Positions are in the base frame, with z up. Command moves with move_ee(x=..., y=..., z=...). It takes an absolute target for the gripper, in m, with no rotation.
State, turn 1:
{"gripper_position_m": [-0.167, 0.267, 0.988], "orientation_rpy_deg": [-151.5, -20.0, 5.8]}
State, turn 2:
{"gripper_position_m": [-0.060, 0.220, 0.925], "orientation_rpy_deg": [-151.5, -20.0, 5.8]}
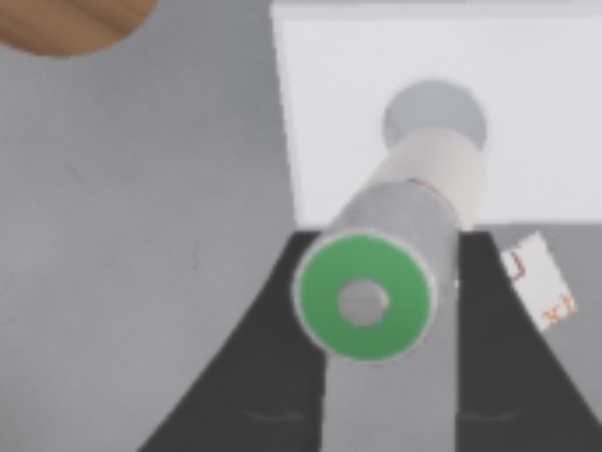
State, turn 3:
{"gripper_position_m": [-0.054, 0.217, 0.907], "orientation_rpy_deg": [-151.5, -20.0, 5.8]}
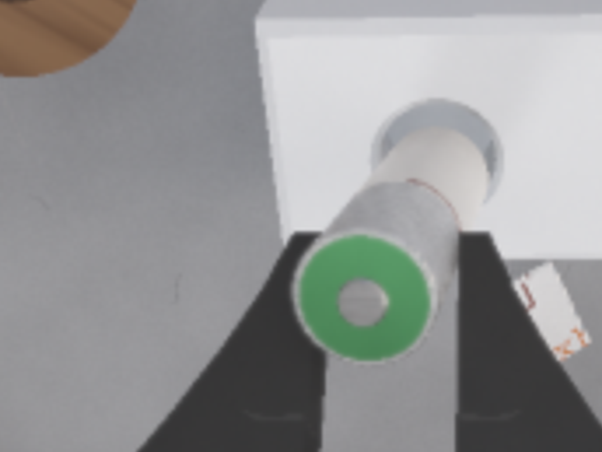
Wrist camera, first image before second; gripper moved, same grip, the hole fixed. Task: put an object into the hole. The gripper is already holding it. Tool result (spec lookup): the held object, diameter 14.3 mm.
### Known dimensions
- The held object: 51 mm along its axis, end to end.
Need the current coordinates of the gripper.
[-0.054, 0.217, 0.907]
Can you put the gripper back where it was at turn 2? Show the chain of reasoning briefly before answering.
Now at [-0.054, 0.217, 0.907]
Move by [-0.006, 0.003, 0.018]
x: -0.054 - 0.006 = -0.060
y: 0.217 + 0.003 = 0.220
z: 0.907 + 0.018 = 0.925
Answer: move_ee(x=-0.060, y=0.220, z=0.925)
